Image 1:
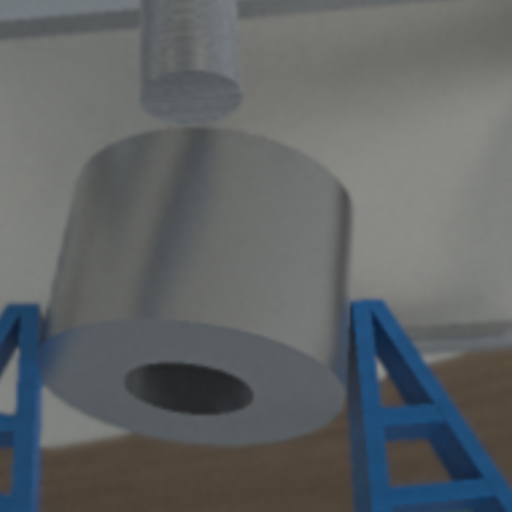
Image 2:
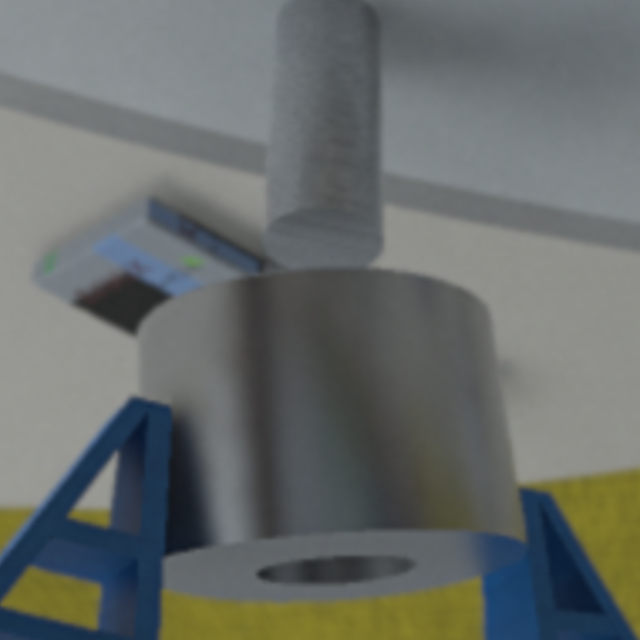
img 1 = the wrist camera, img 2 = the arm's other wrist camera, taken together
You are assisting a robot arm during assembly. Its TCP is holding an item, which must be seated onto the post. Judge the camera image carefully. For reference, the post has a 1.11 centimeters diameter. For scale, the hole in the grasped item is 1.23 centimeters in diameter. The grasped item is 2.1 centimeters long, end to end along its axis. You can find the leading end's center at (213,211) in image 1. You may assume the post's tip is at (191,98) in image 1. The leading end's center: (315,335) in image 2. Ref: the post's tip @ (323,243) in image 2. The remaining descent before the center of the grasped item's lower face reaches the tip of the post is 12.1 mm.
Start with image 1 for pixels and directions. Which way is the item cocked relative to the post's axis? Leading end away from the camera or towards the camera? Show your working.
If it were straight, the item would be seen about 64° from end-on
It's seen about 57° from end-on
Its back end leans 64 - 57 = 7° towards the camera, so its leading end points away from the camera
Answer: Away
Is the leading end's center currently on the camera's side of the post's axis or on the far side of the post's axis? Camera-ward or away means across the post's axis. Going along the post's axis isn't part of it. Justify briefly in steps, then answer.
Image 1: leading end at (213,211), post at (191,98)
Image 2: leading end at (315,335), post at (323,243)
Let g be the gap along the axis, d the offset away from image 1's camera, and s the offset to the right in image 1
s ≈ 1.9 mm
In image 1 it looks 11.9 mm out along the axis: 0.85 g + 0.53 d - 0.01 s = 11.9
In image 2 it looks 7.9 mm out along the axis: 0.82 g - 0.52 d - 0.22 s = 7.9
Solving: g = 12.1 mm, d = 3.1 mm
Answer: Far side
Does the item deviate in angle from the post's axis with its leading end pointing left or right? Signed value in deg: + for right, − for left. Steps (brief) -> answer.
Leading end at (213,211)
20 mm back along its center line: (189,385)
If it were straight, that would be at (220,395)
The difference has a component of 31.1 px left
At about 10.55 px/mm, that's 31.1 / 10.55 = 2.9 mm
Its back end leans asin(2.9 / 20) = 8° that way, so its leading end points right
Answer: 8
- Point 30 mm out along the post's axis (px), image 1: (199,366)
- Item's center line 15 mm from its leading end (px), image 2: (330,505)
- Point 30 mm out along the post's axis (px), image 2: (320,546)
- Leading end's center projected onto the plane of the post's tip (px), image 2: (317,220)
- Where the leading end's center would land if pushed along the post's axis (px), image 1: (209,112)
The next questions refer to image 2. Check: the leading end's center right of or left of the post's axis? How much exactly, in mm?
0.6 mm left
